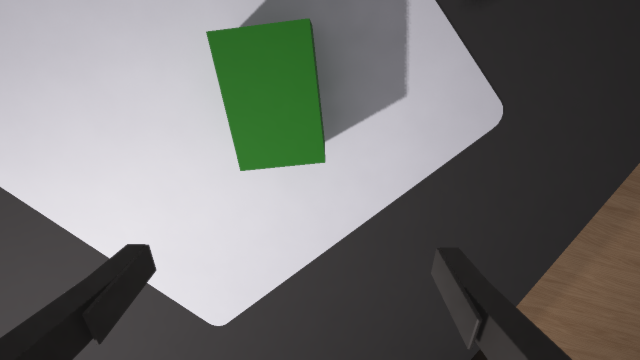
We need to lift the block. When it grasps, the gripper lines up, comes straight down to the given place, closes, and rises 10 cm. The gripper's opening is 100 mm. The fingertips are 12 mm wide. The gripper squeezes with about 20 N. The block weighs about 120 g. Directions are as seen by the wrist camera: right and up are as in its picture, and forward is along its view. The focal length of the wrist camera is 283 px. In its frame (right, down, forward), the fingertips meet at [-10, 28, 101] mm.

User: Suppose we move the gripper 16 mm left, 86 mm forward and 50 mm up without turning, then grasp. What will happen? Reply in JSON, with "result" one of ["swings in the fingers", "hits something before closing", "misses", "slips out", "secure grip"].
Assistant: {"result": "secure grip"}
